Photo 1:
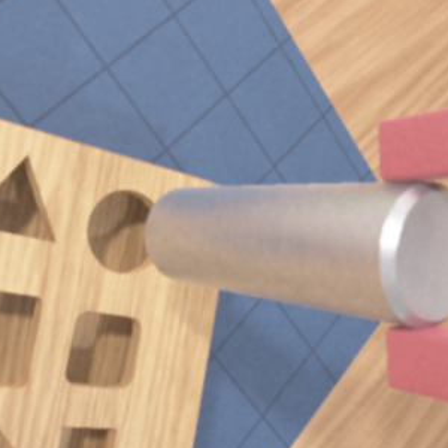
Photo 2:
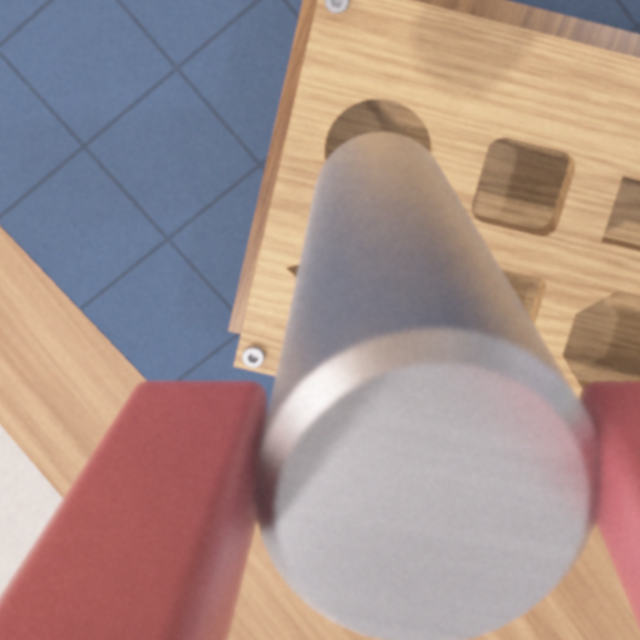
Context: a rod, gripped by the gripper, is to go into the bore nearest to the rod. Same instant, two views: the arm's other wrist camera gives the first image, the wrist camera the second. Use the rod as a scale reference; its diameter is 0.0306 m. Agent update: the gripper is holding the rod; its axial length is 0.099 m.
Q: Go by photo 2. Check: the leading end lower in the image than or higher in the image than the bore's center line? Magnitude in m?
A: 0.000 m
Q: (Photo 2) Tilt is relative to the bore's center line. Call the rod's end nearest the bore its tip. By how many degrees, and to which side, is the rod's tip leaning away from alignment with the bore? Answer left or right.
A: 3 degrees, left
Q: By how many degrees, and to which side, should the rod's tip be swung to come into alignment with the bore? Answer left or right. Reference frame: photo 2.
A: 3 degrees, right
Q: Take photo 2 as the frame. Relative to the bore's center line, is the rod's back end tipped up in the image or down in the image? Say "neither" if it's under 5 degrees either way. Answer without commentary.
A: neither
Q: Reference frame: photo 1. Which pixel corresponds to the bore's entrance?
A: (127, 231)
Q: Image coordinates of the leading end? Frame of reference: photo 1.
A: (183, 234)
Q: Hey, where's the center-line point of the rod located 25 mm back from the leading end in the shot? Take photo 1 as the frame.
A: (228, 237)
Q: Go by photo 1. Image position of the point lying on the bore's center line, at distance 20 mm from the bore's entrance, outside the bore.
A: (151, 231)
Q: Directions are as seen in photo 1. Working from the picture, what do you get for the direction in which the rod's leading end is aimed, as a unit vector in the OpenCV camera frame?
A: [-0.59, -0.03, 0.81]
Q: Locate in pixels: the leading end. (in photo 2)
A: (380, 195)
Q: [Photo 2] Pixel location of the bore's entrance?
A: (378, 152)
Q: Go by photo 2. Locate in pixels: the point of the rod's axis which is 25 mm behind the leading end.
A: (386, 229)
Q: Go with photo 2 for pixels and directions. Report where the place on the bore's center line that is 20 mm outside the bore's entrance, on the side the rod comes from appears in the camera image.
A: (377, 169)
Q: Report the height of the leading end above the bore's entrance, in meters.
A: 0.043
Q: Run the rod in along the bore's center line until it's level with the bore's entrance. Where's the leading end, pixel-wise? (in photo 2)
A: (381, 153)
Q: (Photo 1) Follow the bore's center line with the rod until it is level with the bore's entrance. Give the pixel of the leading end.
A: (126, 234)
